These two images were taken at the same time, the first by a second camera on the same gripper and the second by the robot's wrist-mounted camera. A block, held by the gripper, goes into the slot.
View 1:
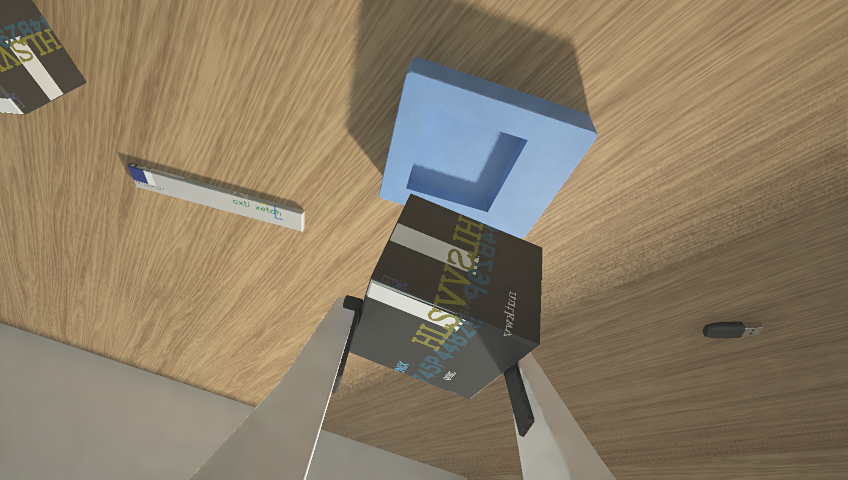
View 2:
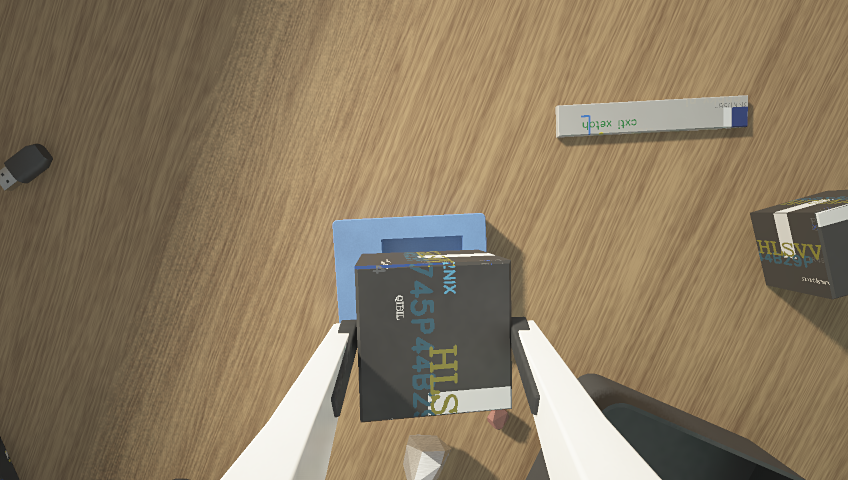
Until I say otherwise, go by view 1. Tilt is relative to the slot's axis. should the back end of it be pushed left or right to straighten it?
right
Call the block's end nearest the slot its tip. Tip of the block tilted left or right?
Right
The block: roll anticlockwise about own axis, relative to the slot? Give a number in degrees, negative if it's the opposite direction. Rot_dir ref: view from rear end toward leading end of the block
-1.5
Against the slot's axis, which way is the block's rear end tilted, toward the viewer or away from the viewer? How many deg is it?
1.6° toward
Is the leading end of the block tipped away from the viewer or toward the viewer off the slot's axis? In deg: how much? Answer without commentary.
1.6° away
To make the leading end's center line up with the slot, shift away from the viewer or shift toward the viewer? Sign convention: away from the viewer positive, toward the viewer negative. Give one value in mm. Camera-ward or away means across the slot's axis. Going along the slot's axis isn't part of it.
1.1
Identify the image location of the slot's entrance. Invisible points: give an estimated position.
(461, 166)
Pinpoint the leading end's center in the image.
(453, 260)
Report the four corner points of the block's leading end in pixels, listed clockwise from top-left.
(413, 194), (538, 246), (483, 311), (385, 271)
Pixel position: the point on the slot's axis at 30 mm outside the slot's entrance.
(458, 202)
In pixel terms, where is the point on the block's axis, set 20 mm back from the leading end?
(442, 300)
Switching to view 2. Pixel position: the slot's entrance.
(423, 277)
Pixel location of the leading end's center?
(422, 308)
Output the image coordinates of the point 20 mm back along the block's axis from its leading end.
(428, 322)
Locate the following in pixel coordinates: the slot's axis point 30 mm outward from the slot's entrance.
(422, 288)
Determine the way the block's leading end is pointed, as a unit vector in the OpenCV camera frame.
[-0.12, -0.06, 0.99]
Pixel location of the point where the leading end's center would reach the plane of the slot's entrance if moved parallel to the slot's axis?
(425, 279)
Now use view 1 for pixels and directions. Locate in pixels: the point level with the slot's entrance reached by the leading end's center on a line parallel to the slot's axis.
(461, 164)
